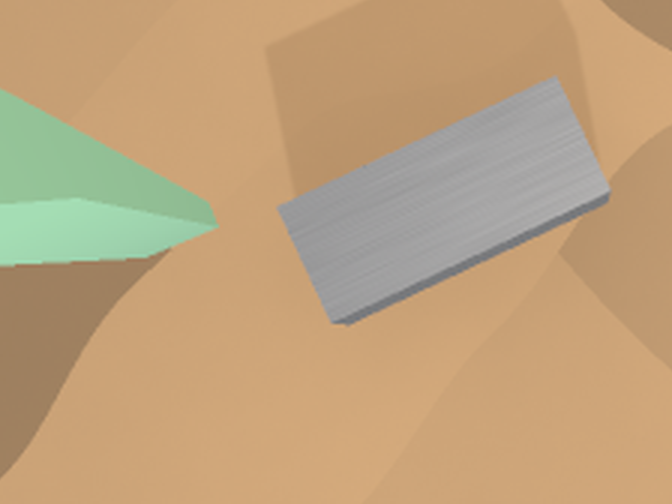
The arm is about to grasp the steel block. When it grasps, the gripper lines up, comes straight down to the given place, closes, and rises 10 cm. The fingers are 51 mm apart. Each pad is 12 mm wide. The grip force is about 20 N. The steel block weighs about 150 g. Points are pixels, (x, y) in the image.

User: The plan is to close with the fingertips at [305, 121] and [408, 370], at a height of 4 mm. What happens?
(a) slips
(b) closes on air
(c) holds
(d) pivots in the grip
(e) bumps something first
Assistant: c
